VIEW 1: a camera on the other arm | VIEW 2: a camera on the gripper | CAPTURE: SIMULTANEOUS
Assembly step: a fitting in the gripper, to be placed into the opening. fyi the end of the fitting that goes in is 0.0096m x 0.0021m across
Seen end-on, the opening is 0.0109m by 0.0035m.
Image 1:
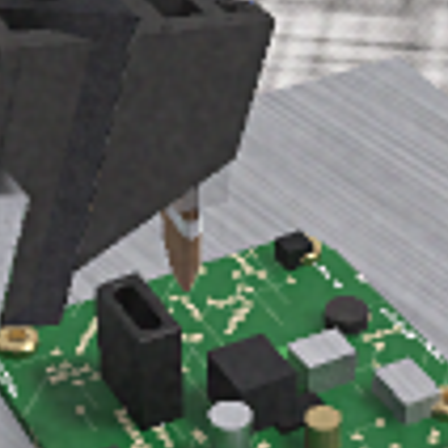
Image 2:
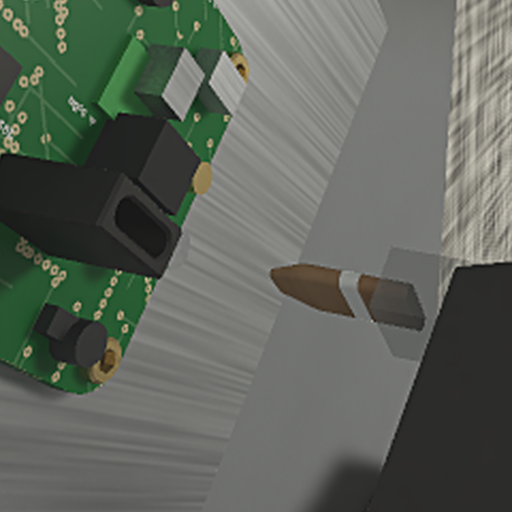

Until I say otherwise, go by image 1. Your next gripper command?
Twist the fitting 6 degrees counterclockwise, as seen from its rear end. Move the fitting 6.0 mm left and 10.2 mm away from the camera. Then push it straight in.
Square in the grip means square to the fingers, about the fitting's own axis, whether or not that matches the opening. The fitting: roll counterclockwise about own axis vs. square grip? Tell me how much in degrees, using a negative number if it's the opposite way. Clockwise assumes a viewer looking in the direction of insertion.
-6
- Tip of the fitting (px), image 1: (181,280)
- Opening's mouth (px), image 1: (137,305)
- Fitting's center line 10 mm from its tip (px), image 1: (180,216)
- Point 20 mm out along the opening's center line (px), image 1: (131,182)
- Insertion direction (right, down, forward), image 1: [0.01, 0.76, 0.66]
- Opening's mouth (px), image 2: (144,229)
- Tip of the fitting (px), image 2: (276,280)
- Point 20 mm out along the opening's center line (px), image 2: (303,260)
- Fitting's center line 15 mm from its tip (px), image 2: (390,303)
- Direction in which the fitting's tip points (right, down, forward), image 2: [-0.95, -0.16, 0.26]
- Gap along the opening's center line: 11.5 mm
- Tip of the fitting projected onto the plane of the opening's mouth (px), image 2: (195,263)
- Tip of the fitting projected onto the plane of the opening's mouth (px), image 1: (183,350)
